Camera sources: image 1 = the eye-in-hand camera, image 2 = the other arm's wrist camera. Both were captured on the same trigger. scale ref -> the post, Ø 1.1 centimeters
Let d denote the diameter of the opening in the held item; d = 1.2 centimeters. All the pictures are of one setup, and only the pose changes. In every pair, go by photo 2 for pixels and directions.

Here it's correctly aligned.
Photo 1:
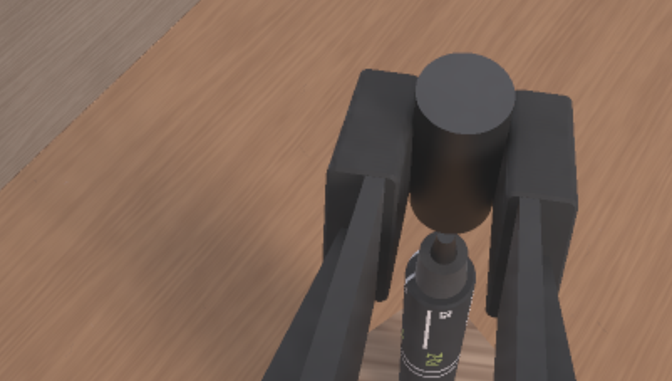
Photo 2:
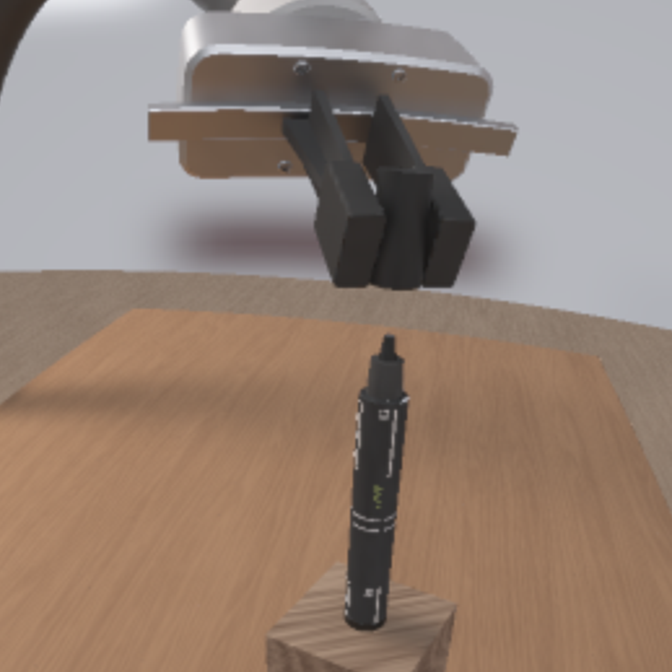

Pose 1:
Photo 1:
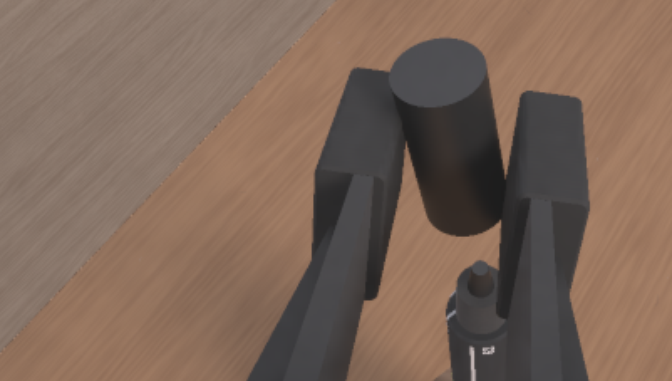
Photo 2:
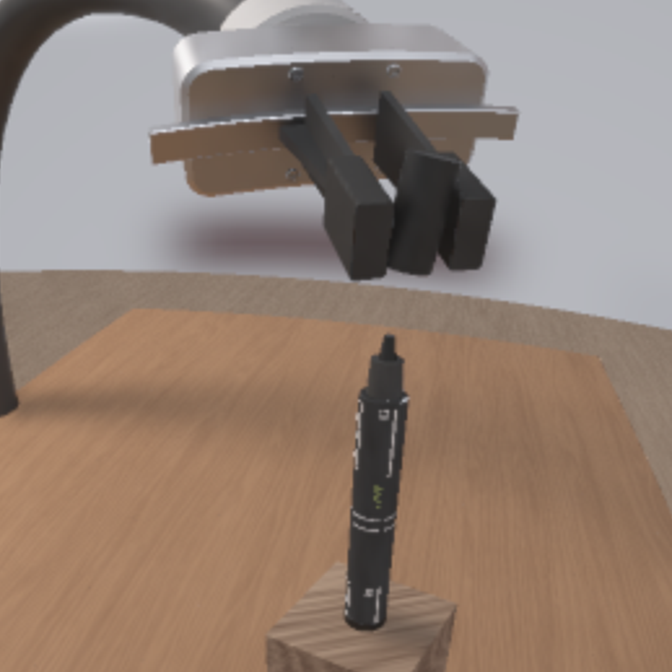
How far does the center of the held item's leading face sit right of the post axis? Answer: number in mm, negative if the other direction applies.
+2.5

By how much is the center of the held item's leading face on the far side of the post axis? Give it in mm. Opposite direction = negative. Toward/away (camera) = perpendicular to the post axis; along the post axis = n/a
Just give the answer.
-0.4

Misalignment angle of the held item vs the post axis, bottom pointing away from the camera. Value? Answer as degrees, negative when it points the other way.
+1

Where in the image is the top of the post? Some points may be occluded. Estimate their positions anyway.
[389, 335]

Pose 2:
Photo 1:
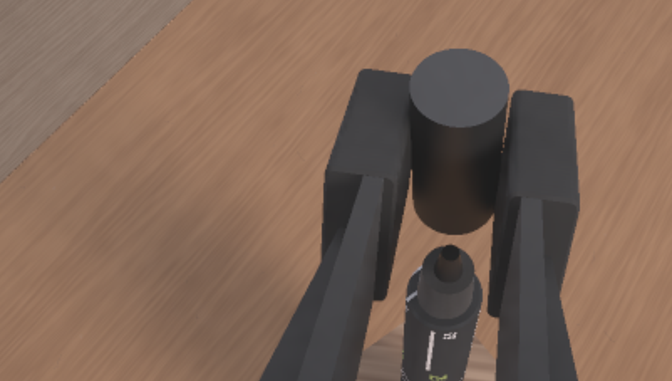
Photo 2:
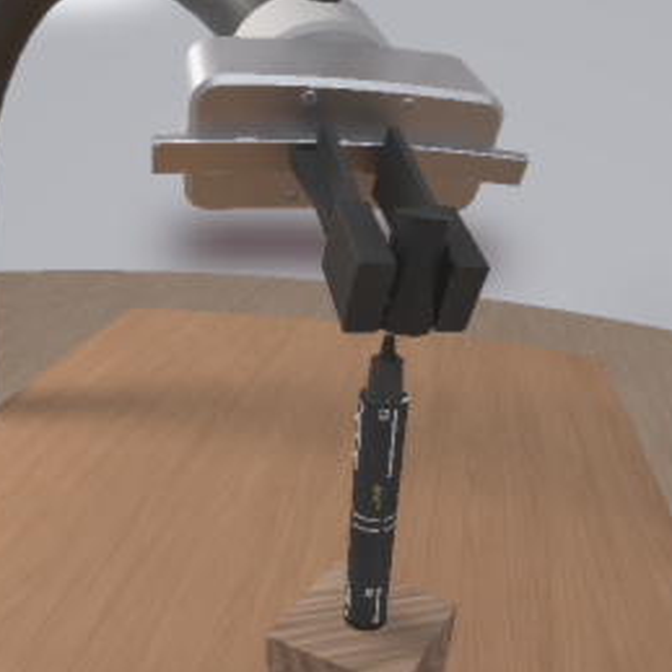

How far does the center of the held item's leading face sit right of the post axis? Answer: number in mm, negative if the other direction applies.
+3.5

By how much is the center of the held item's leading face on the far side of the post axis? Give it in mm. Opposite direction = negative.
-7.4

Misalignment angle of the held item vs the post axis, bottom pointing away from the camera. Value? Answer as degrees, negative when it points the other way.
+1

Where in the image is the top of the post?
[389, 335]

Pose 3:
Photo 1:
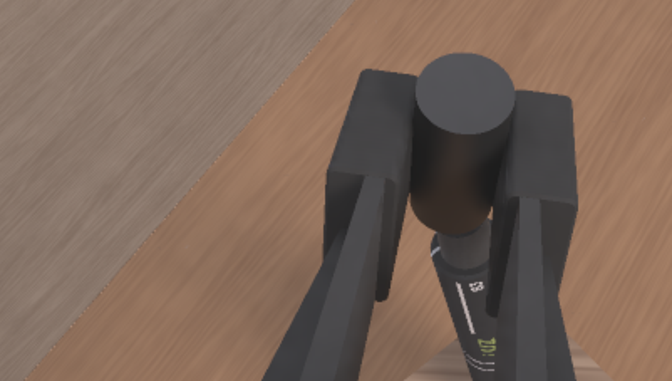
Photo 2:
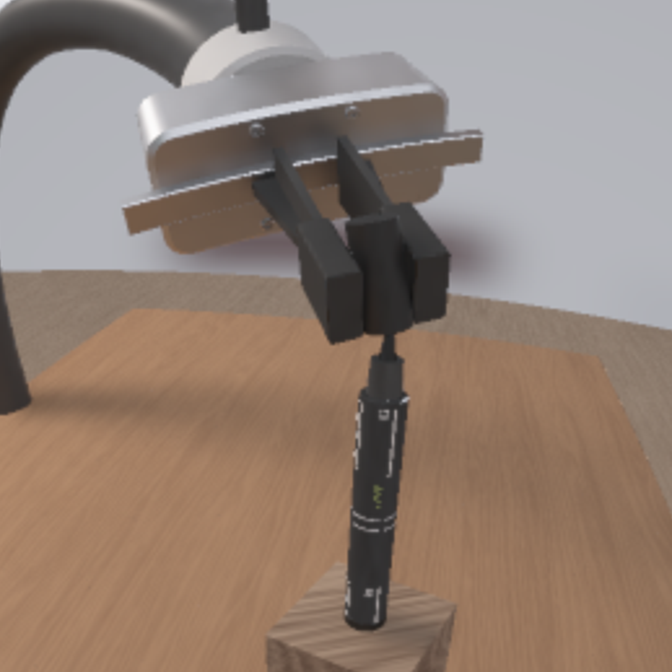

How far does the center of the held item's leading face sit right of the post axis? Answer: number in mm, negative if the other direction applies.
-0.7

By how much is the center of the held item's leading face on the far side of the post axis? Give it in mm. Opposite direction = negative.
+1.8

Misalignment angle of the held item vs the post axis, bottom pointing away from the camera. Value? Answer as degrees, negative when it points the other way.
+2

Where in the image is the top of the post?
[389, 335]
